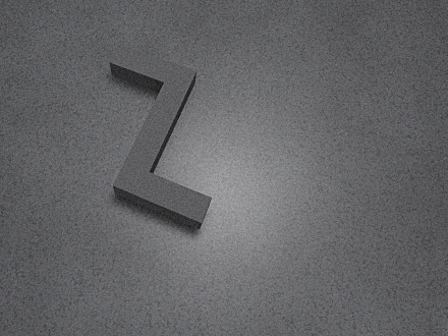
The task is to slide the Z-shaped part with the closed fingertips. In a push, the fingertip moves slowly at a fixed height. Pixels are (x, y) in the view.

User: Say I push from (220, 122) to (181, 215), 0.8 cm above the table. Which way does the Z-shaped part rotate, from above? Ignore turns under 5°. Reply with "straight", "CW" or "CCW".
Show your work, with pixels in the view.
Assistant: In the view, it goes mostly down.
The center of mass is at (157, 130).
The push's line passes right of the center of mass.
Pushing down, right of the center of mass, turns it clockwise.
Answer: CW
